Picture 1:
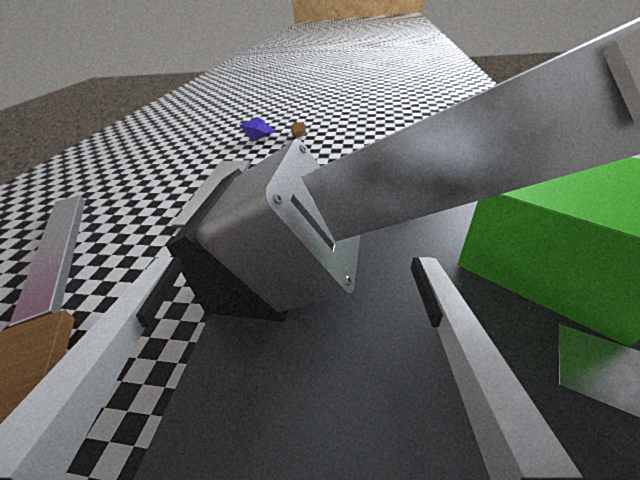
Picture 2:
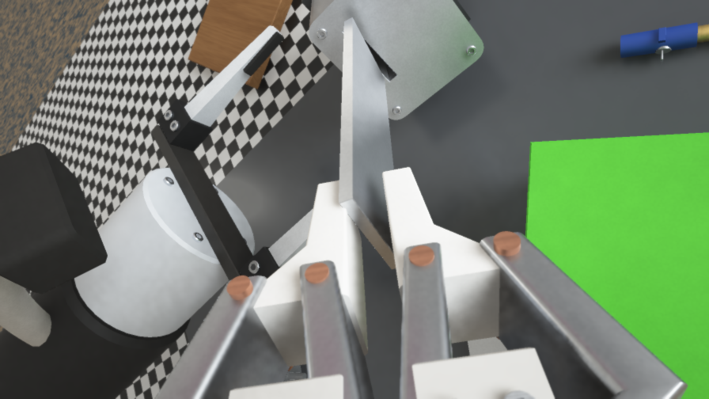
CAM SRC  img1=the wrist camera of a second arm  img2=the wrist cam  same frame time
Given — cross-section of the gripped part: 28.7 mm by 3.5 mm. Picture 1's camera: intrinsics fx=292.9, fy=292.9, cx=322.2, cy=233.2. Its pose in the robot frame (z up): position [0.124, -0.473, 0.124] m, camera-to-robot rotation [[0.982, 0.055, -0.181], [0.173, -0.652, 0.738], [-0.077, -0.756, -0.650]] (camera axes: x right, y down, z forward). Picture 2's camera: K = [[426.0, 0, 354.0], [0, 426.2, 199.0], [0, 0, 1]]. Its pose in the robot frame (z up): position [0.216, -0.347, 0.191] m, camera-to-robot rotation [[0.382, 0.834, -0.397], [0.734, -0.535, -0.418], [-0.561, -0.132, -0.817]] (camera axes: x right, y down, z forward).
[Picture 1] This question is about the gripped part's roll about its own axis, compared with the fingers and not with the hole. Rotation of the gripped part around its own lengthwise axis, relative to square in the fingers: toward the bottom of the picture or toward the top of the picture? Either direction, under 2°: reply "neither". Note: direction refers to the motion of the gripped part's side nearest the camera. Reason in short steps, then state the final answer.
Across its tip, its midline runs from (302, 175) to (336, 239)
Square in the fingers, that would run from (307, 173) to (332, 243)
So it's rolled about 16° toward the bottom of the picture
Answer: down

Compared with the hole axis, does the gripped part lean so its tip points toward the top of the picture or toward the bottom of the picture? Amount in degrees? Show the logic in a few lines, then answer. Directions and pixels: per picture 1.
Tip at (320, 208)
50 mm back along its center line: (454, 158)
If it were straight, that would be at (451, 147)
The difference has a component of 11.8 px toward the bottom of the picture
At about 3.31 px/mm, that's 11.8 / 3.31 = 3.6 mm
Its back end leans asin(3.6 / 50) = 4° that way, so its tip points toward the top of the picture
Answer: up, 4°

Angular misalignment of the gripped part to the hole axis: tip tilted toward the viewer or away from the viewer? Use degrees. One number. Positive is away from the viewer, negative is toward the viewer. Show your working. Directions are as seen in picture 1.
If it were straight, the gripped part would be seen about 63° from end-on
It's seen about 59° from end-on
Its back end leans 63 - 59 = 4° toward the viewer, so its tip points away from the viewer
Answer: 4

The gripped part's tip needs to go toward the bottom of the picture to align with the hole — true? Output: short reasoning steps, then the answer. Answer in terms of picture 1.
Tip at (320, 208), hole at (314, 224)
Gap along the axis ≈ 6.3 mm
Pushed straight in, it lands at (307, 214)
Its miss has a component of 11.2 px toward the top of the picture
Scale that way ≈ 2.49 px/mm
Offset = 11.2 / 2.49 = 4.5 mm
Answer: yes

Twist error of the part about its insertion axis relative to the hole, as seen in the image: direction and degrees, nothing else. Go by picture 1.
clockwise 15°

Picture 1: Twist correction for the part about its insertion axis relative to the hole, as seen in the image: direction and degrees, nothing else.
counterclockwise 15°

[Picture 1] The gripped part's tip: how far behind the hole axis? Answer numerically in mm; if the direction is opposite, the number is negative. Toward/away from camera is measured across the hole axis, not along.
-1.8

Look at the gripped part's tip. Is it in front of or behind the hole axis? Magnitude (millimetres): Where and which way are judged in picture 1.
in front, 1.8 mm

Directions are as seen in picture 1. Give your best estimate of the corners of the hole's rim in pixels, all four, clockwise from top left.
(293, 194), (334, 244), (333, 251), (290, 200)

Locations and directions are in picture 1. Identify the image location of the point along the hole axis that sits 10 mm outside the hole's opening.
(334, 215)

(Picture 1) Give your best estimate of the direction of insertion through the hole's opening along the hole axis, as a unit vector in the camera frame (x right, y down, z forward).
[-0.81, 0.33, 0.48]

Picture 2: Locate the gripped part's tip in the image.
(365, 51)

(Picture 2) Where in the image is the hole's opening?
(371, 54)

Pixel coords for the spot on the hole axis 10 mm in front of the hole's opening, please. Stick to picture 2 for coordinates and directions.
(373, 64)

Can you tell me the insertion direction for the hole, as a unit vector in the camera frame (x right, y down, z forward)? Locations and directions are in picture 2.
[-0.05, -0.65, 0.76]

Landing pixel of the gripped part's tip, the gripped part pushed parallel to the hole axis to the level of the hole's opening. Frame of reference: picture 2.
(364, 45)

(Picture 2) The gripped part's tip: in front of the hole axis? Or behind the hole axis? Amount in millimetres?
in front, 4.4 mm

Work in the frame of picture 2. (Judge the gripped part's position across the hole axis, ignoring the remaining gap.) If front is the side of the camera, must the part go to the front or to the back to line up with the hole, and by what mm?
To the back, 4.4 mm.
